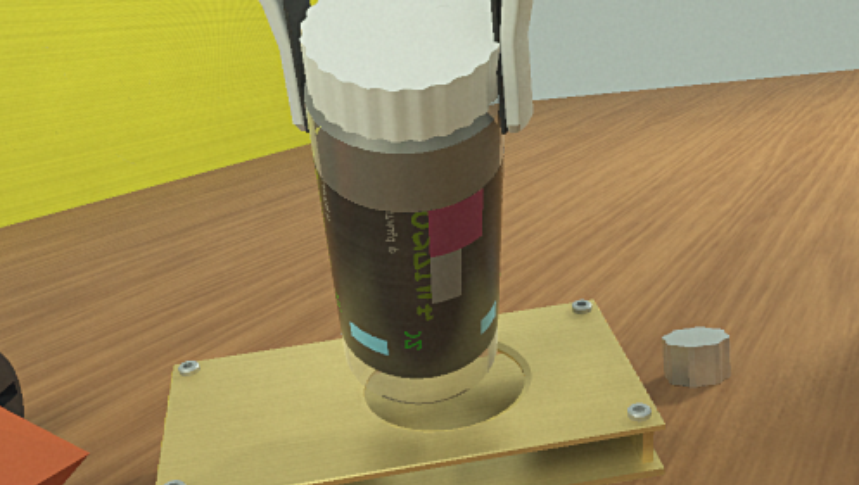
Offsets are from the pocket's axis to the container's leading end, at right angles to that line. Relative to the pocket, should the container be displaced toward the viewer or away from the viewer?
Away from the viewer
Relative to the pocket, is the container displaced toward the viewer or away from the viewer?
Toward the viewer
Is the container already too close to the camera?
Yes
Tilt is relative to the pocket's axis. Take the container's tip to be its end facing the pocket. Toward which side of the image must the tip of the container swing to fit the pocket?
Right
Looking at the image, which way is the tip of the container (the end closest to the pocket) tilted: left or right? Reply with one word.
left
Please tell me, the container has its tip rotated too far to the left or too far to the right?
Too far to the left.
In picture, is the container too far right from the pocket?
No
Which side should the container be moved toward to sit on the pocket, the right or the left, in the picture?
right
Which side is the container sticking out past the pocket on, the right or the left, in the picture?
left
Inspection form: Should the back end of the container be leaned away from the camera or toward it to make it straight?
The back end should be leaned 20° away from the camera.
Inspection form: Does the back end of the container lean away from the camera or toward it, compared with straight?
The back end leans 20° toward the camera.
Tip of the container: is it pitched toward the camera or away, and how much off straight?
Away, 20°
